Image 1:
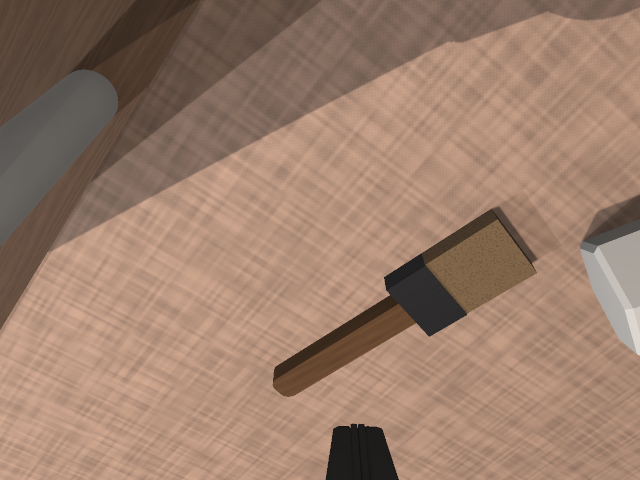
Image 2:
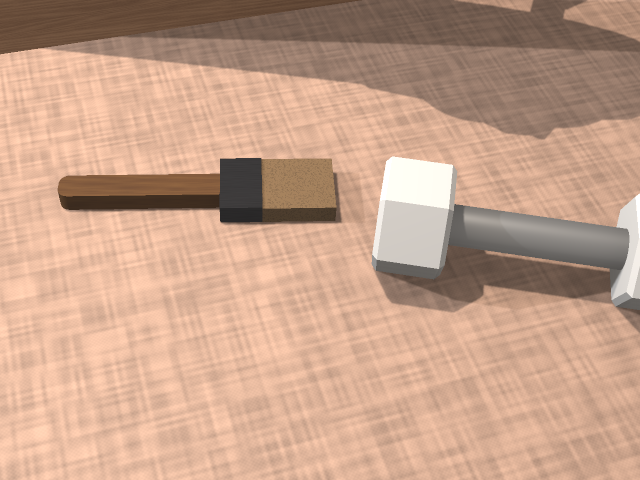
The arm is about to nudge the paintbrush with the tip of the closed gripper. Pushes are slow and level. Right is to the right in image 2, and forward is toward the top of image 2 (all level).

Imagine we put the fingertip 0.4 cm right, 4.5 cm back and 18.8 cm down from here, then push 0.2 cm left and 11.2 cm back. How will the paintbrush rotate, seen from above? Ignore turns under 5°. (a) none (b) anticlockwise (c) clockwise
c
